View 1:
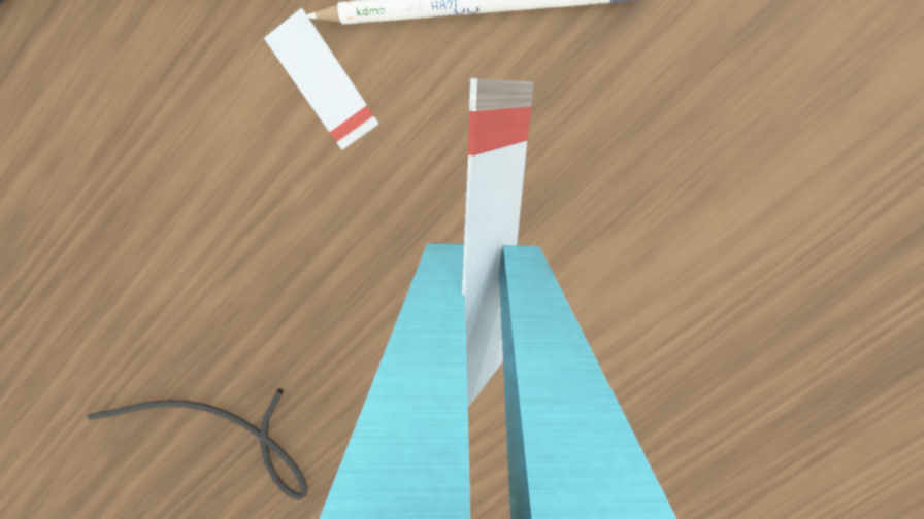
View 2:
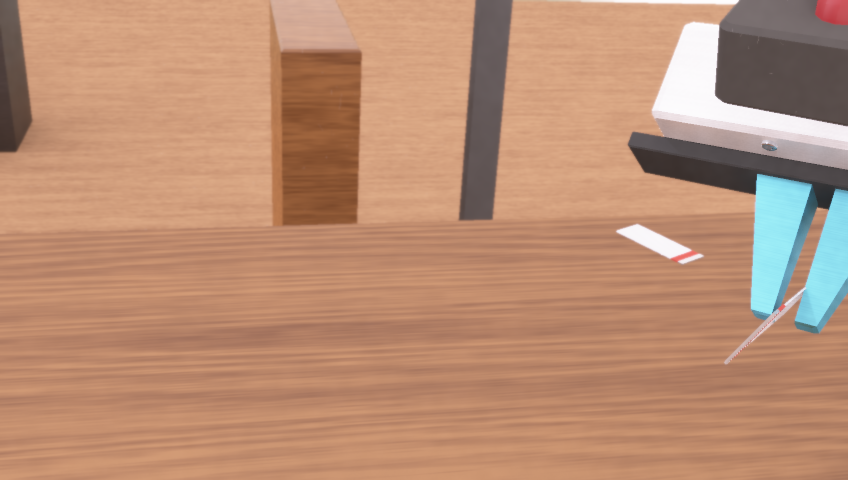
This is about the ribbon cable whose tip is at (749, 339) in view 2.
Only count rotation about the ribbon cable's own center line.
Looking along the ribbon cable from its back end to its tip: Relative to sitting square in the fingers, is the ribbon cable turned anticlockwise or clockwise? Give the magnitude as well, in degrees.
anticlockwise, 31°
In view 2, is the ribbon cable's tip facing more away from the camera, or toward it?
toward
